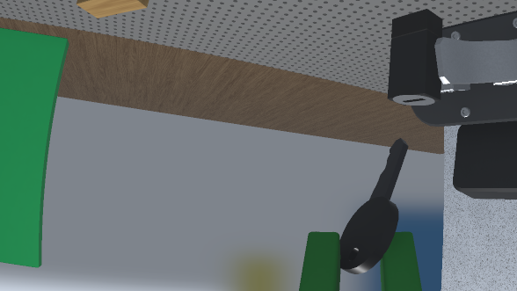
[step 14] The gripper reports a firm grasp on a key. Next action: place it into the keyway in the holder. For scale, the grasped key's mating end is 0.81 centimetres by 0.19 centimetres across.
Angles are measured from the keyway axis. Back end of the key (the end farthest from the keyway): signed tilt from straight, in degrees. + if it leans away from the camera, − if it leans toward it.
-26.6°

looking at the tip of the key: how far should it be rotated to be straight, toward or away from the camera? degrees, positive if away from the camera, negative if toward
-26.6°

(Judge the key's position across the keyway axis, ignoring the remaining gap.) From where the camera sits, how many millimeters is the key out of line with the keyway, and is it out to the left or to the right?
3.5 mm, to the left

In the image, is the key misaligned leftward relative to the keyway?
Yes

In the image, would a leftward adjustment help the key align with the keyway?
No

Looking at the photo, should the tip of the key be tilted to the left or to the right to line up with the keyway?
To the left.

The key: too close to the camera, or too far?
Too close

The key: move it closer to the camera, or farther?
Farther

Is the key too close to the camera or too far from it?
Too close

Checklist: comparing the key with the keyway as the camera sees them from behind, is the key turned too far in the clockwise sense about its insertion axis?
No

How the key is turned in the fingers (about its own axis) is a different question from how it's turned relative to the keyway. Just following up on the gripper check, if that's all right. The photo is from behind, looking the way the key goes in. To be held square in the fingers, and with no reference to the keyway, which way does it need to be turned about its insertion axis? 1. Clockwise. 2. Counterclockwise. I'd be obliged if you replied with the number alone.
2

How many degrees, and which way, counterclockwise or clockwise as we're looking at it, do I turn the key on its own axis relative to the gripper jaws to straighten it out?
34.8 degrees counterclockwise
